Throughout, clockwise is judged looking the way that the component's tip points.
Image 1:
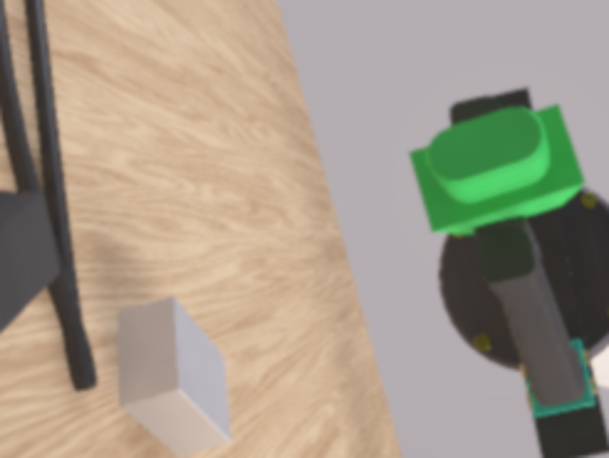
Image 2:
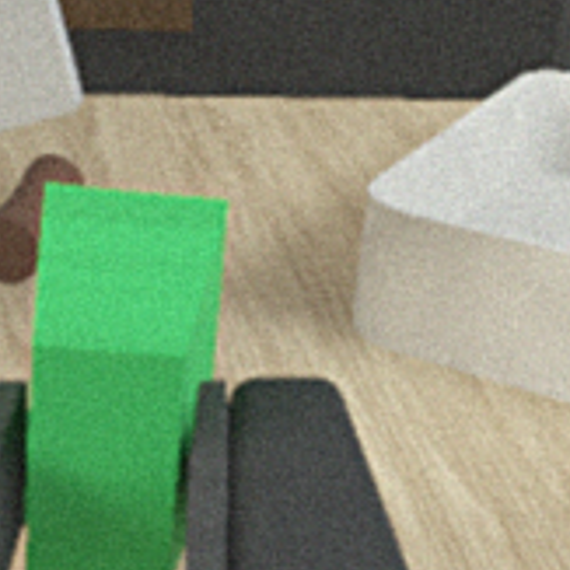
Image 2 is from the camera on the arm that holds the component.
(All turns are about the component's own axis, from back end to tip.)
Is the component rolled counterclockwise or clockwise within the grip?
clockwise
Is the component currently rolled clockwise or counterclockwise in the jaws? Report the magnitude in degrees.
5 deg clockwise
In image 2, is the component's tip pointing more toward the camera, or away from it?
away
